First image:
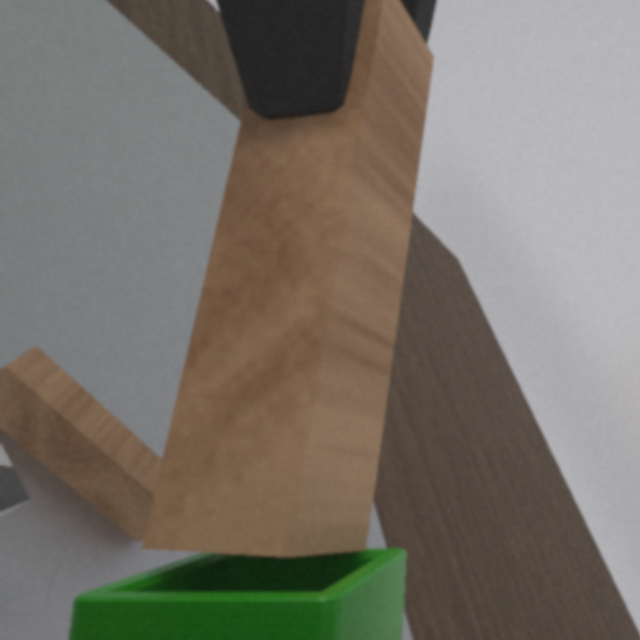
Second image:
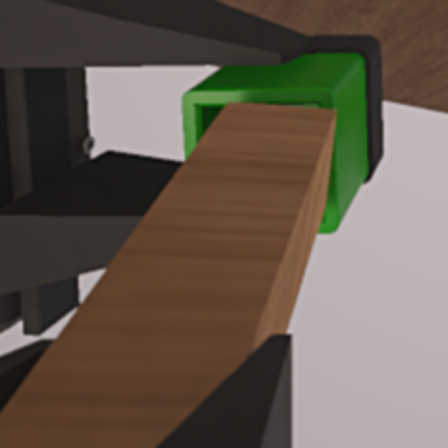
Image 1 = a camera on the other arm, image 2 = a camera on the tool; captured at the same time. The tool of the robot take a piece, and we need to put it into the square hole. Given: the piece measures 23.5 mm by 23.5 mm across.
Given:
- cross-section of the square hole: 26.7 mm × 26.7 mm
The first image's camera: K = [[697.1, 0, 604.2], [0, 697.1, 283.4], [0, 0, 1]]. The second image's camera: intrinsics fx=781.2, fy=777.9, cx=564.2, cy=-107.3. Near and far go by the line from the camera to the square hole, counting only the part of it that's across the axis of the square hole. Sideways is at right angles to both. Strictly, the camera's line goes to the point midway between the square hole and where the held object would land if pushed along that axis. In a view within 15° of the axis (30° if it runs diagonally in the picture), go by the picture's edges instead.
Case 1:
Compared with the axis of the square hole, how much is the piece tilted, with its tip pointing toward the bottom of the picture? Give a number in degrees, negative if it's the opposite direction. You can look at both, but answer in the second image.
-2

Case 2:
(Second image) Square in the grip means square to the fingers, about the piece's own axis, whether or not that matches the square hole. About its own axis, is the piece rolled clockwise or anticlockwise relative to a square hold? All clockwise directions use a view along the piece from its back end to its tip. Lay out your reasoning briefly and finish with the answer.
Across its tip, its midline runs from [223, 151] to [330, 159]
Square in the fingers, that would run from [222, 159] to [331, 151]
So it's rolled about 9° clockwise
So: Clockwise

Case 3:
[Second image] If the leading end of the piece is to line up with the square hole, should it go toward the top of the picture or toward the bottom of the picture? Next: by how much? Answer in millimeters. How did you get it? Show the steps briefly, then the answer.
Tip at [277, 155], square hole at [260, 163]
Gap along the axis ≈ 2.0 mm
Pushed straight in, it lands at [280, 151]
Its miss has a component of 11.5 px toward the top of the picture
Scale that way ≈ 4.23 px/mm
Offset = 11.5 / 4.23 = 2.7 mm
So: 2.7 mm down

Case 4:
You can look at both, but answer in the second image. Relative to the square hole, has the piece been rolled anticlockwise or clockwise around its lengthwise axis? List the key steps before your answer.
Across its tip, its midline runs from [223, 151] to [330, 159]
Matched to the square hole, that would run from [222, 159] to [331, 151]
So it's rolled about 9° clockwise
So: Clockwise

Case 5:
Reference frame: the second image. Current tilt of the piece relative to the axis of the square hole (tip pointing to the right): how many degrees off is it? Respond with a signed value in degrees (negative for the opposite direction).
-8

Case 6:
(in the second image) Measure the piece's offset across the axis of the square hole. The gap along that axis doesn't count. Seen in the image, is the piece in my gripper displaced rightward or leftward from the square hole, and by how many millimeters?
Rightward, 4.7 mm

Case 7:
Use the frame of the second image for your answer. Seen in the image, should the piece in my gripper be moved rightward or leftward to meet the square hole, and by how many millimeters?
Leftward, 4.7 mm
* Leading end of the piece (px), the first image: [263, 549]
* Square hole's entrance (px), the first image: [264, 568]
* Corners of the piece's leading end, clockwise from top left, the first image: [141, 548], [242, 543], [366, 550], [288, 557]
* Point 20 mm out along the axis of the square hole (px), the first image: [276, 434]
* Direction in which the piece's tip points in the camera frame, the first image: [-0.04, 0.95, -0.31]
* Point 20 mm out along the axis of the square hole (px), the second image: [223, 205]
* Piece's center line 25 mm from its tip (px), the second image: [249, 213]
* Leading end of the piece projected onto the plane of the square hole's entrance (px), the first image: [261, 562]

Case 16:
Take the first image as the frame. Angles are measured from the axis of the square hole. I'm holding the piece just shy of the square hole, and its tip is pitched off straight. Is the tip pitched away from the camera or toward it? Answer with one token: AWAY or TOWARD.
TOWARD

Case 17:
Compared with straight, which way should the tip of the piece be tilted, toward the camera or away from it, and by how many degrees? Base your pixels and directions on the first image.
Away from the camera, 6°
